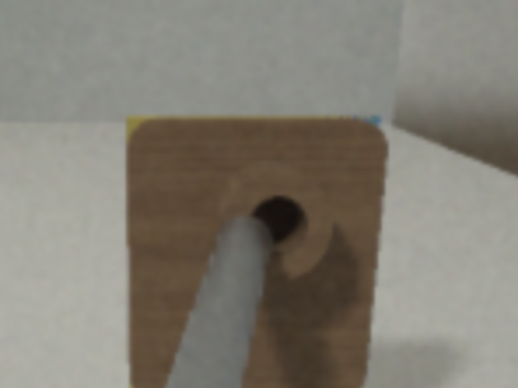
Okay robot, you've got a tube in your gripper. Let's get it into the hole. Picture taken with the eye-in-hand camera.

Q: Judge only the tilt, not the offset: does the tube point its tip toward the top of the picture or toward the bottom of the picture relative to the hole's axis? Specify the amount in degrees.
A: 16° up
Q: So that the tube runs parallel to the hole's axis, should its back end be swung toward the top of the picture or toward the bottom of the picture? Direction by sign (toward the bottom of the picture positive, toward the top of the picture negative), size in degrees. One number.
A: -16
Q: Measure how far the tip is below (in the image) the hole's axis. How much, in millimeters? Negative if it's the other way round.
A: 2.5
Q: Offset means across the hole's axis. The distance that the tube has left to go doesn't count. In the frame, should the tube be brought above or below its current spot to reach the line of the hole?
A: Above
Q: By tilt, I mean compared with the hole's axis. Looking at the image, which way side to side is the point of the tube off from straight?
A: Right
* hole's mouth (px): (277, 226)
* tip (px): (244, 242)
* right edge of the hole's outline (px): (307, 226)
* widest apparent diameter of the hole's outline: 62 px
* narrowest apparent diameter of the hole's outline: 58 px
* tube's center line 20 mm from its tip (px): (230, 293)
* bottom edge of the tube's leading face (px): (244, 267)
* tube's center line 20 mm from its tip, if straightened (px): (254, 263)
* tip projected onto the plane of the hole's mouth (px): (243, 240)
